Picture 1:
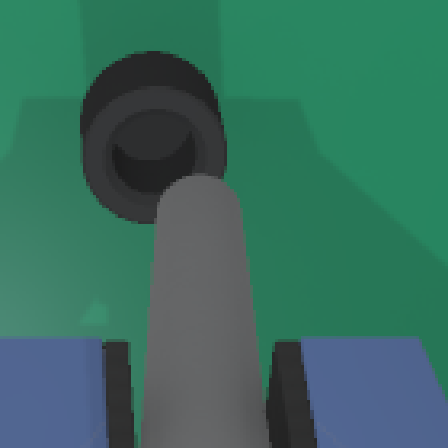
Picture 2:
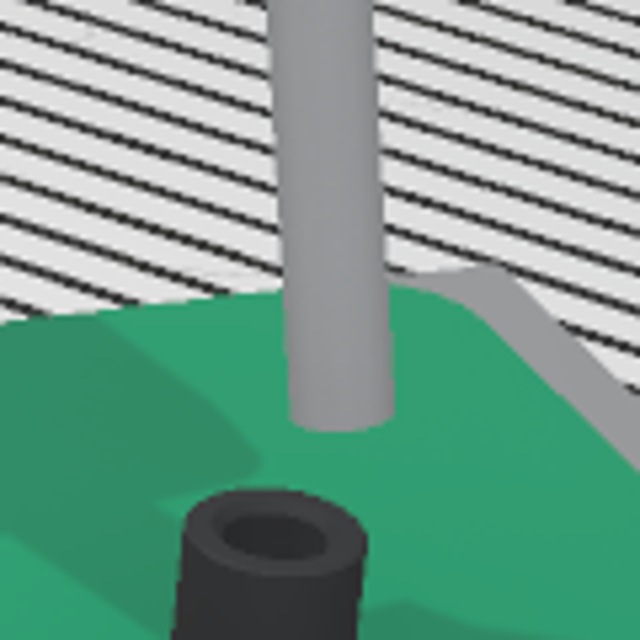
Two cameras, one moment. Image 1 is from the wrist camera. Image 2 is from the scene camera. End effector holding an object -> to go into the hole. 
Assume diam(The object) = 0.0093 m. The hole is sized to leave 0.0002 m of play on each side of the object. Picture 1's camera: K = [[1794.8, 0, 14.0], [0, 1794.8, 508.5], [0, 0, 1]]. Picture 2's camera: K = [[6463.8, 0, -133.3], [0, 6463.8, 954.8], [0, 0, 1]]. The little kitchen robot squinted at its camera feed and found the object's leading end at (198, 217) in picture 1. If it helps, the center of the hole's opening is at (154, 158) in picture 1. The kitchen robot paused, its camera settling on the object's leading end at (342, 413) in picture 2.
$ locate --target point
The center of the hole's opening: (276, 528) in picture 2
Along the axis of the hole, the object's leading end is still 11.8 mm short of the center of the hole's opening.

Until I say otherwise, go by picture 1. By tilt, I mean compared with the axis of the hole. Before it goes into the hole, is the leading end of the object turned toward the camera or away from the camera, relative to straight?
away
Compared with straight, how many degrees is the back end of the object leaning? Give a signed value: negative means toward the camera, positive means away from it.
-11°
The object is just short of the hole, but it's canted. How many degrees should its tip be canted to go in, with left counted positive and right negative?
+2°
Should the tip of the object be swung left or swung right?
It should be swung left.
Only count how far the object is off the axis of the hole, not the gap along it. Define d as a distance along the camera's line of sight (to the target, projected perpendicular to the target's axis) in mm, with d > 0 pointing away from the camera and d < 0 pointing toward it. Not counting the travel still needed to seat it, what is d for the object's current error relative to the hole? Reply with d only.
2.8
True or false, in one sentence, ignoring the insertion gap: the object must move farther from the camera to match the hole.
False, it must not move farther from the camera.
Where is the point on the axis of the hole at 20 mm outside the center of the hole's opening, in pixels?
(164, 230)
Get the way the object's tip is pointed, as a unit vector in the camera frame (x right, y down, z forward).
[0.09, -0.38, 0.92]
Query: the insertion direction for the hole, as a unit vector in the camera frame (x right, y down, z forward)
[0.02, -0.54, 0.84]
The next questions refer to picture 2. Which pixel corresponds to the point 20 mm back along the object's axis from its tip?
(330, 198)
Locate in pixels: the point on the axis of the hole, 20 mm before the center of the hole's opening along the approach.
(299, 328)
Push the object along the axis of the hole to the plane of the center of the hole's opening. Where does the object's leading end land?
(328, 529)
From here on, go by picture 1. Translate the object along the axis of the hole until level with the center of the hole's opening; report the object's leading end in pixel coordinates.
(191, 175)
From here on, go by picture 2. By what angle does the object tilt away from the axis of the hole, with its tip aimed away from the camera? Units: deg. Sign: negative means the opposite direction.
-6
